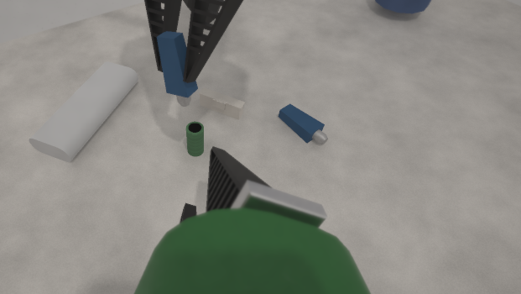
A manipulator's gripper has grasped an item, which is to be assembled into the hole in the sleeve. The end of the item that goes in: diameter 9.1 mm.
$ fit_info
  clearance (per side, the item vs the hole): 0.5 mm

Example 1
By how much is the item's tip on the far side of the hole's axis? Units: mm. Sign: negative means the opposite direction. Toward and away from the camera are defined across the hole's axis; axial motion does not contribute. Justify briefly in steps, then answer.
Tip at [185, 104], hole at [194, 127]
Gap along the axis ≈ 30.1 mm
Pushed straight in, it lands at [187, 134]
Its miss has a component of 6.9 px nearer to the camera
Scale that way ≈ 1.0 px/mm
Offset = 6.9 / 1.0 = 6.9 mm
=> -6.9
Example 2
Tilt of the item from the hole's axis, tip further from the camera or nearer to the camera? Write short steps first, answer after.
If it were straight, the item would be seen about 48° from end-on
It's seen about 59° from end-on
Its back end leans 59 - 48 = 11° further from the camera, so its tip points nearer to the camera
=> nearer
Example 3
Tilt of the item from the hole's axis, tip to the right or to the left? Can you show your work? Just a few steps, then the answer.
Tip at [185, 104]
30 mm back along its center line: [175, 60]
If it were straight, that would be at [182, 65]
The difference has a component of 7.3 px to the left
At about 1.71 px/mm, that's 7.3 / 1.71 = 4.3 mm
Its back end leans asin(4.3 / 30) = 8° that way, so its tip points to the right
=> right
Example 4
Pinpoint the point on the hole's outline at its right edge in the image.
[201, 127]
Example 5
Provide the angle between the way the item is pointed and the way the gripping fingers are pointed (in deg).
23°
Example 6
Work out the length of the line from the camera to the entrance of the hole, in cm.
23.6 cm
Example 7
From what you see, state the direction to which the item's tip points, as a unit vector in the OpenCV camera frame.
[0.16, 0.72, 0.68]
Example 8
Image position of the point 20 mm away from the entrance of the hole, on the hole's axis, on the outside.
[194, 107]
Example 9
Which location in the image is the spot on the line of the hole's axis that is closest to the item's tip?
[193, 96]
